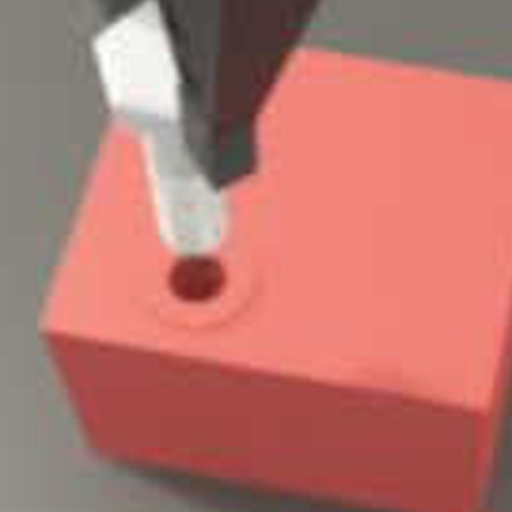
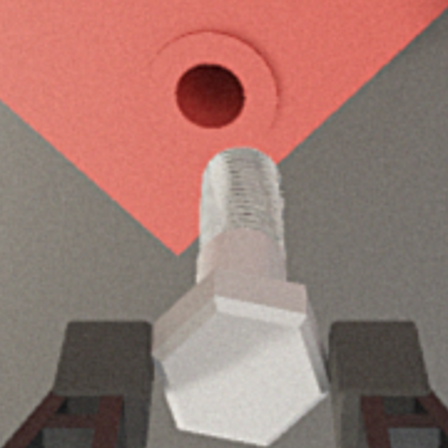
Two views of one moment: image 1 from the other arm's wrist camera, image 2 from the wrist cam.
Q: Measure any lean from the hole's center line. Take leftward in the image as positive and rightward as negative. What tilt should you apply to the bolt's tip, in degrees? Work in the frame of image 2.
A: -8°
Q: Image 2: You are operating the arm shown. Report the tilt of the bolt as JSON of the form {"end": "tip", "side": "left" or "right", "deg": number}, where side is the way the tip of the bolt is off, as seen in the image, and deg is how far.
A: {"end": "tip", "side": "left", "deg": 8}
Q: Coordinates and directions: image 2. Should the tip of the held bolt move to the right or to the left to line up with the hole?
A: Left
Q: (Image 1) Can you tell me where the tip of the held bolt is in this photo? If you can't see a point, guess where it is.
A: (194, 225)
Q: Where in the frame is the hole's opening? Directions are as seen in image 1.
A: (197, 277)
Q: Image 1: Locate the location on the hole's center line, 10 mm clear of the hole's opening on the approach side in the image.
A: (190, 248)
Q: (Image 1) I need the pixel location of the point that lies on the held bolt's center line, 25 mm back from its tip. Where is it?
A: (182, 152)
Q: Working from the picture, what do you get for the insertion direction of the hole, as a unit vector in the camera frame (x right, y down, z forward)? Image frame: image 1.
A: [0.01, 0.39, 0.92]
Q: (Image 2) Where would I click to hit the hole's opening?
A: (210, 96)
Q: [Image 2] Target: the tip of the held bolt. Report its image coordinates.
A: (241, 180)
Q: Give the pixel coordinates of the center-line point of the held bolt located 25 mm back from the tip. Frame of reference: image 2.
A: (241, 260)
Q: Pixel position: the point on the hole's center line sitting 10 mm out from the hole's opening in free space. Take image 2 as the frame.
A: (200, 117)
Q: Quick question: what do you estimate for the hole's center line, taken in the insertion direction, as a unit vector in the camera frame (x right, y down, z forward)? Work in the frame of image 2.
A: [0.14, -0.37, 0.92]
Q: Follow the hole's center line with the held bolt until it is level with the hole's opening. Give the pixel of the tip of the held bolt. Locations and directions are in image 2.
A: (266, 106)
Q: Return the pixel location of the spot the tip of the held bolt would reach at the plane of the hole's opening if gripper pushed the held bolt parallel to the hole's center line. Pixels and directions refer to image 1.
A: (214, 316)
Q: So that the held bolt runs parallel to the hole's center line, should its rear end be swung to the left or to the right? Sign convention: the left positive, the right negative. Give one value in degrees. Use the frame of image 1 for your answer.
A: 2
